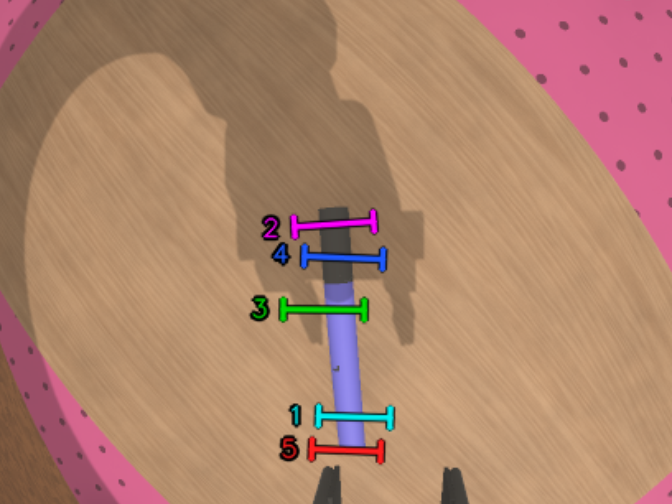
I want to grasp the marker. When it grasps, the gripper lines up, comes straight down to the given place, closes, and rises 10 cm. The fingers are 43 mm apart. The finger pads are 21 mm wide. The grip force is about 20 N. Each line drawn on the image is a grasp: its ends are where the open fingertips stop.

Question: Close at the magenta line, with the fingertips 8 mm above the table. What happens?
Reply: It's held firmly, and lifts cleanly.
